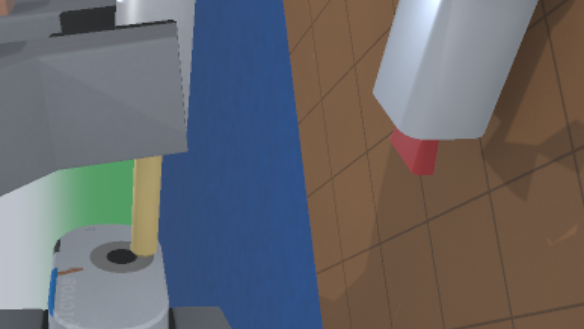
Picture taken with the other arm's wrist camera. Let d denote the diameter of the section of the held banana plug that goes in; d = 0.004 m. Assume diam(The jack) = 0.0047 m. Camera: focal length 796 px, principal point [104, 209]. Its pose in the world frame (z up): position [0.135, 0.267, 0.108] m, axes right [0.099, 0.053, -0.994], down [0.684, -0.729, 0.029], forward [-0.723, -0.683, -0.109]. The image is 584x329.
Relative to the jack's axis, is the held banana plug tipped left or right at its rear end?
Right

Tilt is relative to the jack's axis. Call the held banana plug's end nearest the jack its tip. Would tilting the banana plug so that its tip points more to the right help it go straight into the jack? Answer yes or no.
yes

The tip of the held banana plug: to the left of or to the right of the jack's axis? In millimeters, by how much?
Right, 3.3 mm

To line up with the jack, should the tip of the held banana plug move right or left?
Left

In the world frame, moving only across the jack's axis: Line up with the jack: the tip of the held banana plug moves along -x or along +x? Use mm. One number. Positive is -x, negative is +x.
-0.1

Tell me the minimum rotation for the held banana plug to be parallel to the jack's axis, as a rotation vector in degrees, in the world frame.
[2, 1, -3]

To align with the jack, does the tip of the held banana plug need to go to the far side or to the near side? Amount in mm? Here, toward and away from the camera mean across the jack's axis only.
Near side, 0.6 mm

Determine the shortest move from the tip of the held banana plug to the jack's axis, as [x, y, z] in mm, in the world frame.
[0.1, -0.1, 3.4]

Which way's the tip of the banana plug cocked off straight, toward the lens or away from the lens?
Toward

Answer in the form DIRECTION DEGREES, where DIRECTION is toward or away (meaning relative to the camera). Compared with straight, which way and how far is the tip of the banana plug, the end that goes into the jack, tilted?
toward 4
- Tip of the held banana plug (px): [143, 253]
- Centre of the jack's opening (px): [121, 256]
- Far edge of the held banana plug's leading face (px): [143, 249]
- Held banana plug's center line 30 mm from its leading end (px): [152, 55]
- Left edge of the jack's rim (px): [106, 256]
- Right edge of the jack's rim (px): [137, 256]
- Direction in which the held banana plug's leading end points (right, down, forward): [-0.02, 0.92, 0.38]
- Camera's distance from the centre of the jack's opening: 12.1 cm

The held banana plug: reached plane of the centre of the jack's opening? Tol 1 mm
Yes
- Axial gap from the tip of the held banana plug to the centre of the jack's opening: 0.3 mm
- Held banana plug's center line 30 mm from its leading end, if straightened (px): [145, 59]
